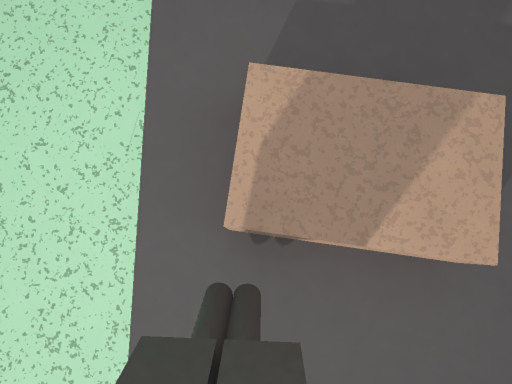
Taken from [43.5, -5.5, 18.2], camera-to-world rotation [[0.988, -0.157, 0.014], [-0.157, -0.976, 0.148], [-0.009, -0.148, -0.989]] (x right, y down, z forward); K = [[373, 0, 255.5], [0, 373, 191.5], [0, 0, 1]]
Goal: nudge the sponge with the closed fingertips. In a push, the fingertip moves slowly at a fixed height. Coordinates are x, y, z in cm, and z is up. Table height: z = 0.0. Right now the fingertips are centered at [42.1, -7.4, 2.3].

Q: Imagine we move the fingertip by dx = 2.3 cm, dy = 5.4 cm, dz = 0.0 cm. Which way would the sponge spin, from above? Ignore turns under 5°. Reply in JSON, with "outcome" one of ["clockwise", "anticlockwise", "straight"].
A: {"outcome": "clockwise"}
